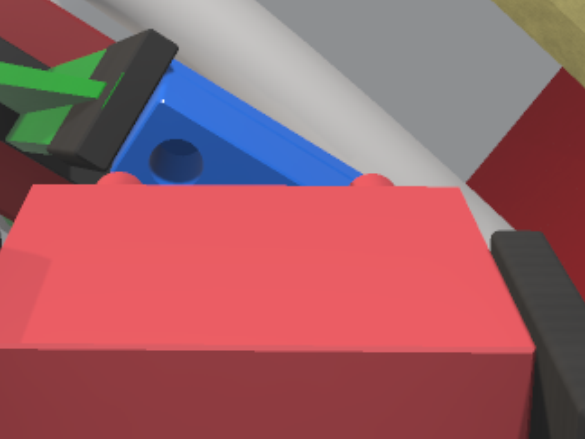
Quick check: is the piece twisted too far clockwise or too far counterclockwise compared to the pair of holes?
counterclockwise

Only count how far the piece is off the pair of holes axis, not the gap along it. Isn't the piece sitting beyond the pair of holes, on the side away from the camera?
No

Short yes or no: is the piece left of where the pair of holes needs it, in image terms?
Yes

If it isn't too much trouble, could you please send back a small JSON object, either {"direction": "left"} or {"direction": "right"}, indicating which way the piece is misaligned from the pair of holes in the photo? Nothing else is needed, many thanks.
{"direction": "left"}
